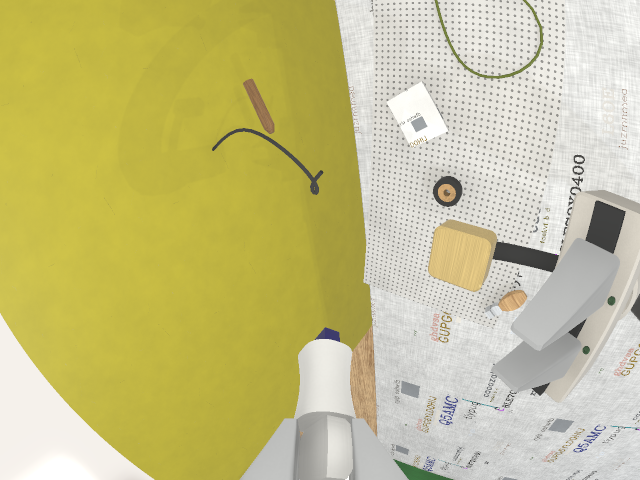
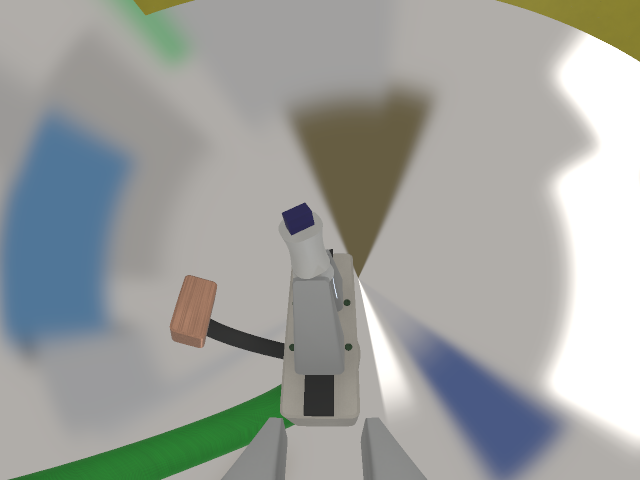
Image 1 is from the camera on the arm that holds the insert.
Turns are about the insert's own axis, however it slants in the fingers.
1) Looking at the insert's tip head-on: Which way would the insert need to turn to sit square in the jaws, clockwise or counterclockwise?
clockwise

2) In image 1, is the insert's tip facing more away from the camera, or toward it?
away

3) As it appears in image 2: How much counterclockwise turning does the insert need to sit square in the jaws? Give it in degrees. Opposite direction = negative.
-28
